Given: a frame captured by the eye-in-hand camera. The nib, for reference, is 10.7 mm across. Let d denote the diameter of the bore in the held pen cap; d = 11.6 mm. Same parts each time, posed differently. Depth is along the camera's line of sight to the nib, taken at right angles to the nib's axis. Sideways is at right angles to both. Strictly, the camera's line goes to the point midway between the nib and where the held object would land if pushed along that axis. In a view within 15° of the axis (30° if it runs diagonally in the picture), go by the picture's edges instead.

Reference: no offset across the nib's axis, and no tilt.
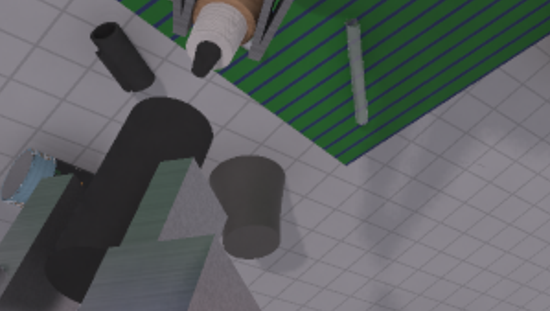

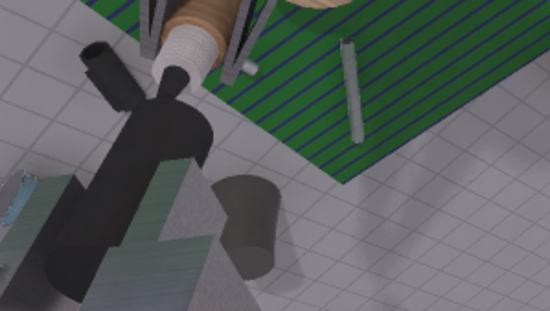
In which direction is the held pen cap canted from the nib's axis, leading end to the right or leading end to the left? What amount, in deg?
0°
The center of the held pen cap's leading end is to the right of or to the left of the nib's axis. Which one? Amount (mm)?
right, 3.9 mm
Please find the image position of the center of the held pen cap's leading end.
(172, 128)

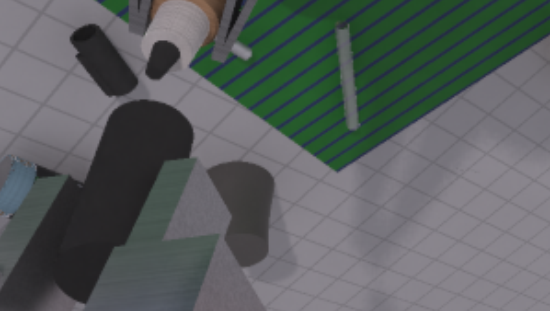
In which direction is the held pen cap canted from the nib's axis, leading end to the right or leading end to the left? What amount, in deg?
left, 6°
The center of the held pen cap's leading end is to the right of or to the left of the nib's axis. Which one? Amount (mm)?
right, 4.4 mm
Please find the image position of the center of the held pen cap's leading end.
(151, 131)

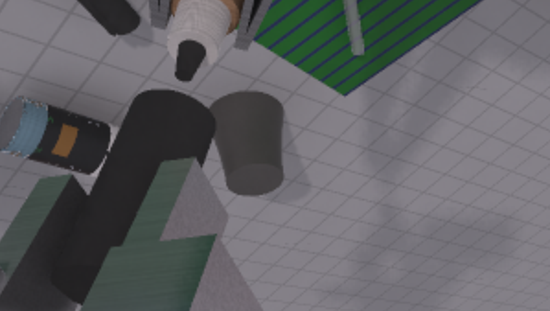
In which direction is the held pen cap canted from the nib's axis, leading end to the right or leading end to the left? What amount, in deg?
right, 3°
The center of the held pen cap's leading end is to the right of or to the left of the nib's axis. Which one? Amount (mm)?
right, 0.8 mm
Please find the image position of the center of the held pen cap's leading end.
(174, 116)

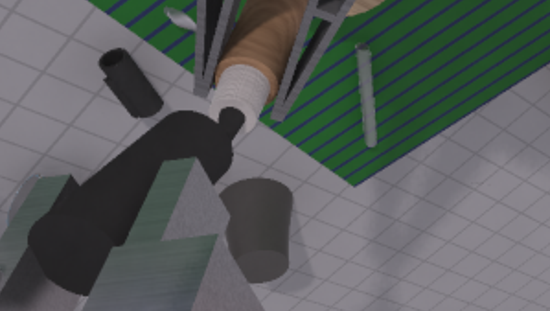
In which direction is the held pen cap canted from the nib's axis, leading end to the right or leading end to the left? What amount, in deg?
right, 14°
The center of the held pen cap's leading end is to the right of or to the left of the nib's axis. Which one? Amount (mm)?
left, 4.3 mm
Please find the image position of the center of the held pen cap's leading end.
(195, 145)

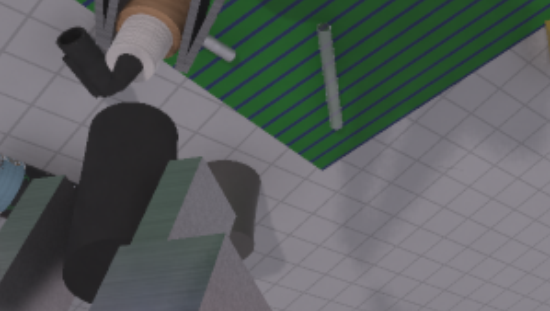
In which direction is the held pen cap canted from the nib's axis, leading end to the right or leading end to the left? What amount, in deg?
left, 11°
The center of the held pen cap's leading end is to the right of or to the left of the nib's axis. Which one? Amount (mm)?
right, 7.1 mm
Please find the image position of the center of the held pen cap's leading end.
(134, 134)

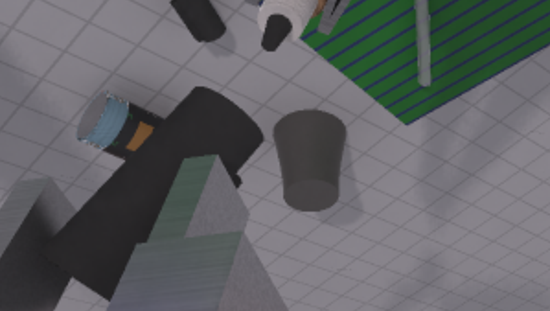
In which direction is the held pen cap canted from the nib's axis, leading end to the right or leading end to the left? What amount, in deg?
right, 14°
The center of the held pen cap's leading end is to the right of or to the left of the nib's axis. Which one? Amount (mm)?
left, 0.7 mm
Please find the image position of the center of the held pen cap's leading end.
(230, 114)

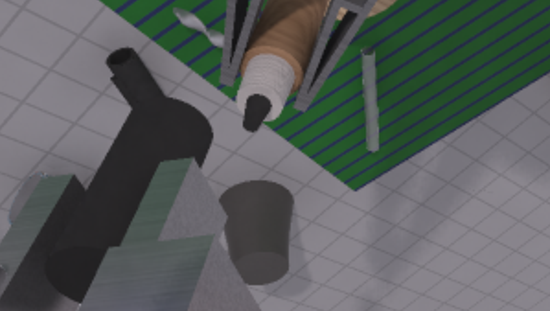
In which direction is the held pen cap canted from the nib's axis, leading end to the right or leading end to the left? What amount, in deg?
left, 1°
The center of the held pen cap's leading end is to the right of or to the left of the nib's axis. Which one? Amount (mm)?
left, 13.3 mm
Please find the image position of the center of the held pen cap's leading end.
(172, 127)
